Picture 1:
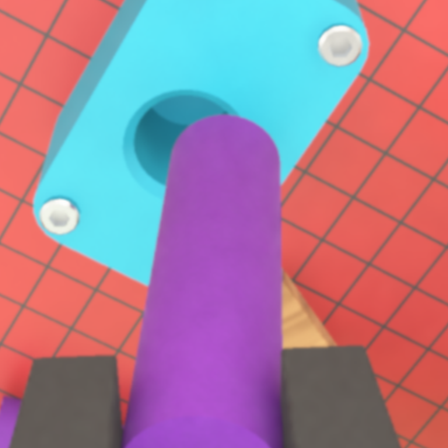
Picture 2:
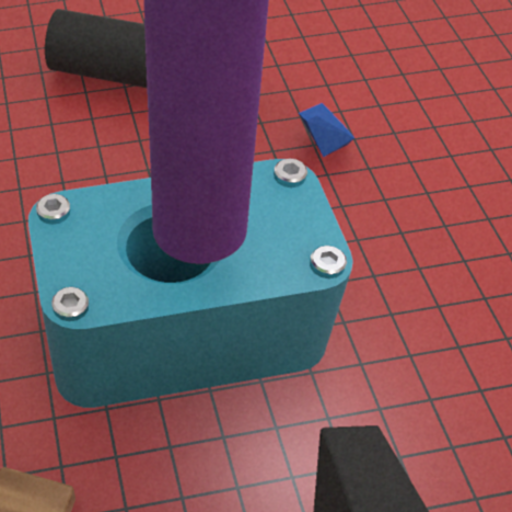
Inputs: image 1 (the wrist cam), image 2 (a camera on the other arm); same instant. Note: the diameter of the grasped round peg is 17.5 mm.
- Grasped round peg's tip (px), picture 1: (225, 164)
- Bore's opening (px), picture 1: (186, 148)
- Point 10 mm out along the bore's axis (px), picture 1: (185, 176)
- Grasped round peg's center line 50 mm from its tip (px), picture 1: (210, 352)
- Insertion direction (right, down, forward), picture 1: [0.03, -0.47, 0.88]
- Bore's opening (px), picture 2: (170, 241)
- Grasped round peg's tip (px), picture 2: (199, 227)
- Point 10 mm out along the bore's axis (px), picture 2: (171, 207)
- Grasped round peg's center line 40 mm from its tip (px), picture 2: (204, 39)
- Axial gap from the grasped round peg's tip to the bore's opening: 8.6 mm
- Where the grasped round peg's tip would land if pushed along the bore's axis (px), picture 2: (197, 257)
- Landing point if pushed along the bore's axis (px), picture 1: (225, 141)
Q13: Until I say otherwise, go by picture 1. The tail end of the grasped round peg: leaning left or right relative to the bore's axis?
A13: Left
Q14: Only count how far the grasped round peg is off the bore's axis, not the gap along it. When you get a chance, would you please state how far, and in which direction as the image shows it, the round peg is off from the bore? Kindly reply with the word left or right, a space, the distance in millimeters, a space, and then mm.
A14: right 6.4 mm
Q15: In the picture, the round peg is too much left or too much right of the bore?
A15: Too much right
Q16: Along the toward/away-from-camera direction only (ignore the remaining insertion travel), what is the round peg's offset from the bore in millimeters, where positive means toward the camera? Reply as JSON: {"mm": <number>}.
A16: {"mm": 1.4}
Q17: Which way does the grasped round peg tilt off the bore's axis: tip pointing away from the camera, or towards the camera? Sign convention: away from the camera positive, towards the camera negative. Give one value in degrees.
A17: 0
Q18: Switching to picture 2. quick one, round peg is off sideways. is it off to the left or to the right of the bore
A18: to the right
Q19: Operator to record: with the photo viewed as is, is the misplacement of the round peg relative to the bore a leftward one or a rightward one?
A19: Rightward
